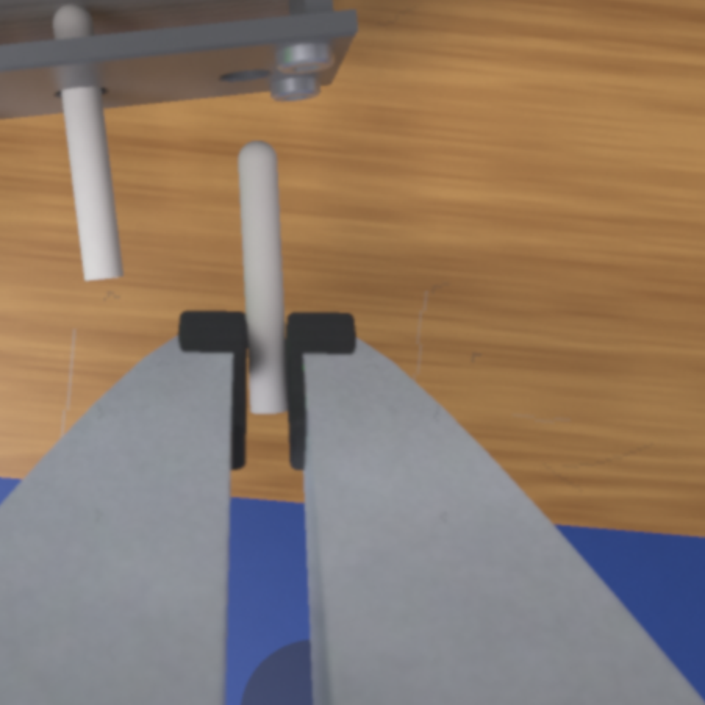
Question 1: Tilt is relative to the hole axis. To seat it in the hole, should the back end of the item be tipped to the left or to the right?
right
